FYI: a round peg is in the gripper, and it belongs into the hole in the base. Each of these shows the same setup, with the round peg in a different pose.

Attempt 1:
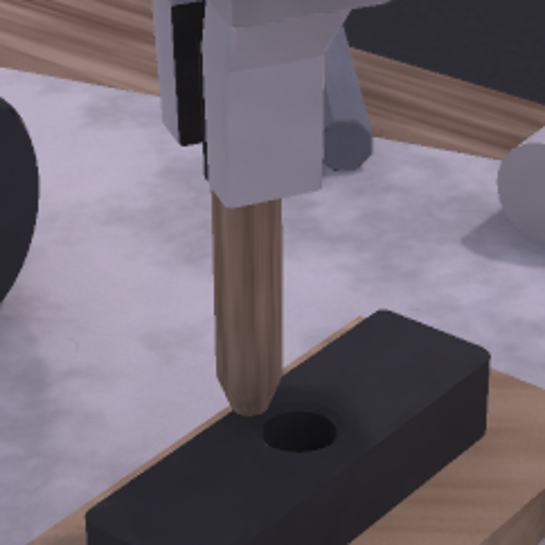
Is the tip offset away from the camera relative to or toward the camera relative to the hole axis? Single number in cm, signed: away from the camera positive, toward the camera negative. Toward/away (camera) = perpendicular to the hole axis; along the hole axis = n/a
0.4

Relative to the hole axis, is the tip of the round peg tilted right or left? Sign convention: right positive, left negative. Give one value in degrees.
0

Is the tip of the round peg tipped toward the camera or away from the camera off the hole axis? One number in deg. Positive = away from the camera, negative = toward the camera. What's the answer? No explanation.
3
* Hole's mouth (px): (298, 426)

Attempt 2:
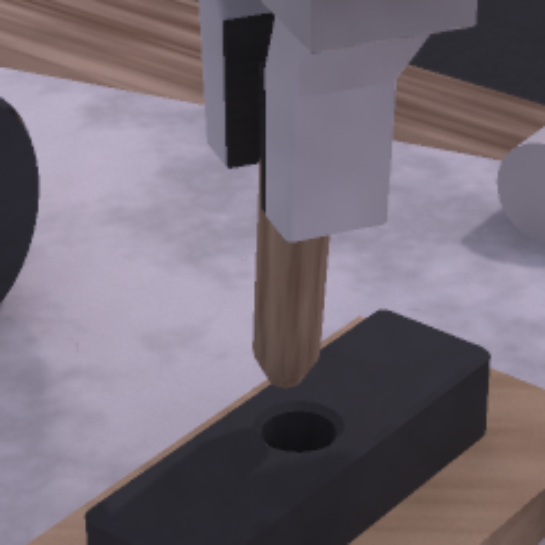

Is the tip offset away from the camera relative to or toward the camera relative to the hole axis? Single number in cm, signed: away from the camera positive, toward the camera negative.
0.1

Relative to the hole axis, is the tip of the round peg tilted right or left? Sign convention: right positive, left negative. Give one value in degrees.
-2

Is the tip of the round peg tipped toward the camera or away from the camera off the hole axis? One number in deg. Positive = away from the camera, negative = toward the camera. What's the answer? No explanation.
21
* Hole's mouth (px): (298, 426)

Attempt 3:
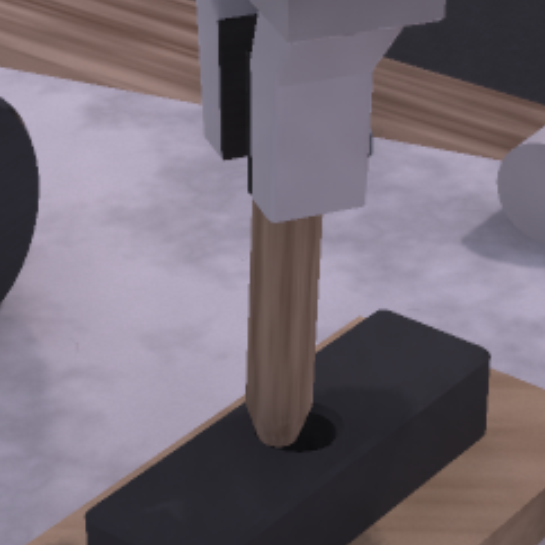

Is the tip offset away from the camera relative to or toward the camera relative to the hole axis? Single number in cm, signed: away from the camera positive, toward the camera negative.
-0.4

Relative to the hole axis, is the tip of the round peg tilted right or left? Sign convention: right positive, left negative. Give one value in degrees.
-3

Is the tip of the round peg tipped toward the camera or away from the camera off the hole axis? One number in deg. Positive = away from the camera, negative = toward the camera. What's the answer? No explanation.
-3
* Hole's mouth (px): (298, 426)

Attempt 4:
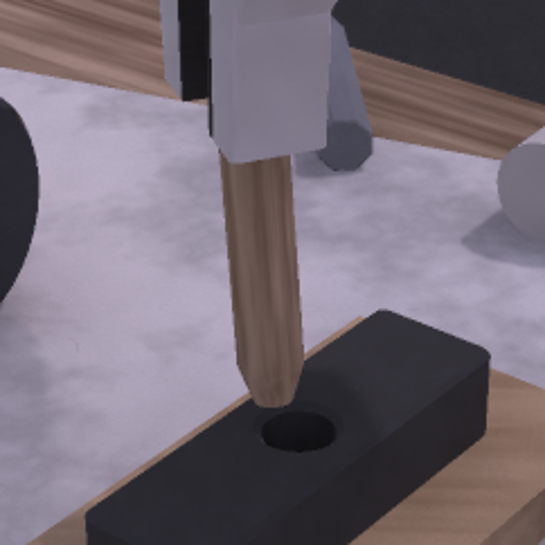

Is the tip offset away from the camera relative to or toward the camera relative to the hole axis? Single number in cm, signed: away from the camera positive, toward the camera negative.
-0.3

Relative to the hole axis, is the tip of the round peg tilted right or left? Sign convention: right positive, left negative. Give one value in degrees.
4

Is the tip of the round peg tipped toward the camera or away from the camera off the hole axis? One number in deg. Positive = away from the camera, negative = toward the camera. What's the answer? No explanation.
-10
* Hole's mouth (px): (298, 426)

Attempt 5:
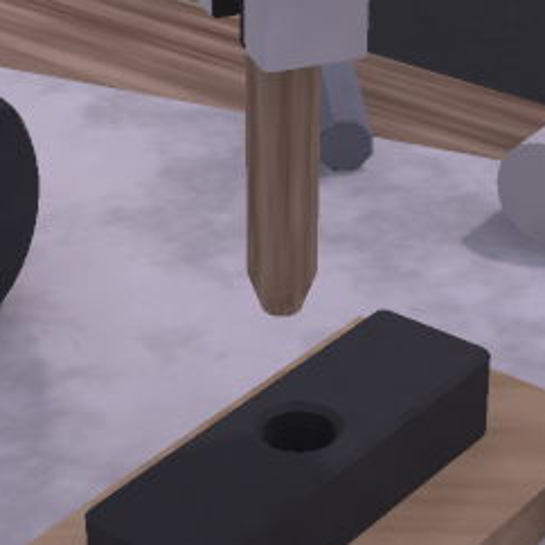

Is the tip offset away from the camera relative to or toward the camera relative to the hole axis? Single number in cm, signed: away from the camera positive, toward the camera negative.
-0.4

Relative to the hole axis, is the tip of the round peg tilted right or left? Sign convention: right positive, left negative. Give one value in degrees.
-1

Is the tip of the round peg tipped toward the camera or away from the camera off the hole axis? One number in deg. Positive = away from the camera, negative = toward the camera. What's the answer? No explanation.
2
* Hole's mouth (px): (298, 426)

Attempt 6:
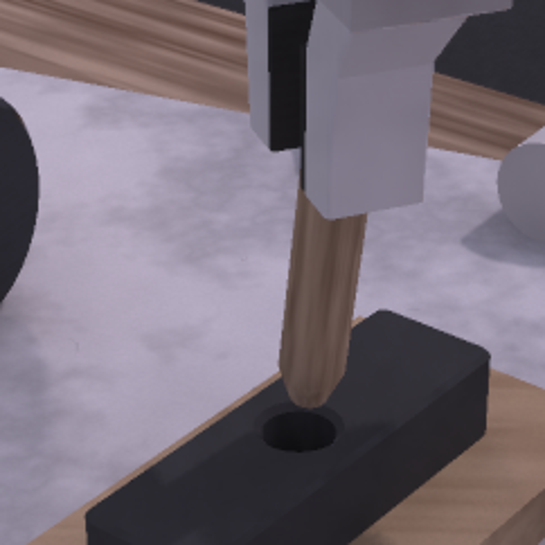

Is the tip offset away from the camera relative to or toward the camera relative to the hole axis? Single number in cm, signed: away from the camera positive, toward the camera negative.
0.0

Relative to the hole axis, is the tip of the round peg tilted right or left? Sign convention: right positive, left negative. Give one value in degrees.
-5

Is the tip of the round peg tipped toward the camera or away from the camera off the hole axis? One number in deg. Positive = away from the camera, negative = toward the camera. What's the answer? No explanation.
10
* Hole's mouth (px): (298, 426)

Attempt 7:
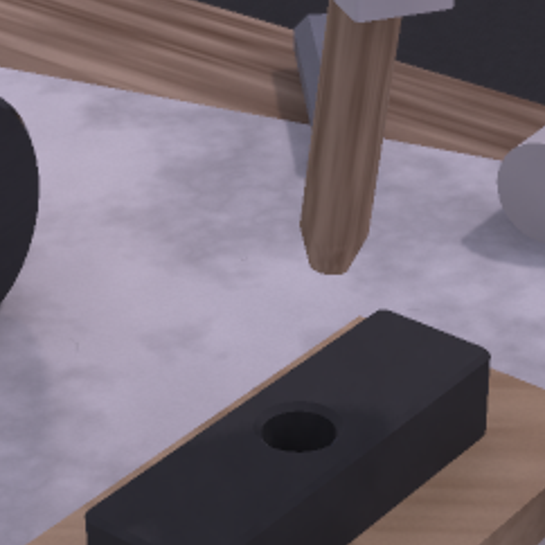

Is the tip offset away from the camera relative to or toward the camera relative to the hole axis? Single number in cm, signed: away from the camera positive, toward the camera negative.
0.2

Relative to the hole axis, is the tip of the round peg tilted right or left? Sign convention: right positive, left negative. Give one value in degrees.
-7

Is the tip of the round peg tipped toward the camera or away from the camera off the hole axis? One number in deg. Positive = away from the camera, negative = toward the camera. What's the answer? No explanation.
-2
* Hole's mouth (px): (298, 426)

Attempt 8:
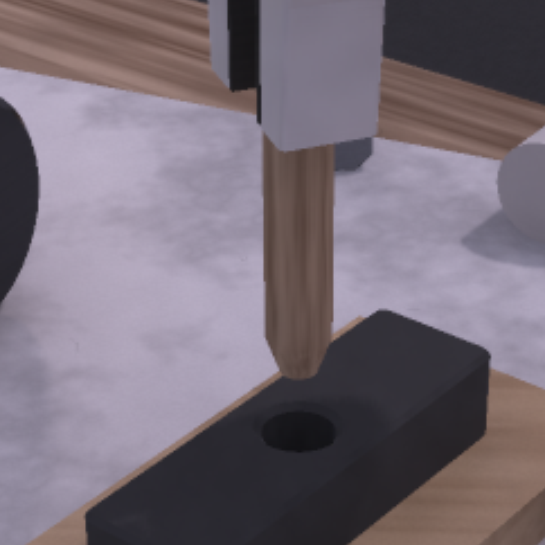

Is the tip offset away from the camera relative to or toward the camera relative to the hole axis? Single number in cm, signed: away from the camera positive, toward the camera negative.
0.0

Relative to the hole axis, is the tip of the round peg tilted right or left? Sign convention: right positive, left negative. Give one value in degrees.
0

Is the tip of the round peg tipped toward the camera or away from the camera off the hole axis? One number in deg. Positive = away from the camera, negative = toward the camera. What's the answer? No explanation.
0
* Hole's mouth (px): (298, 426)
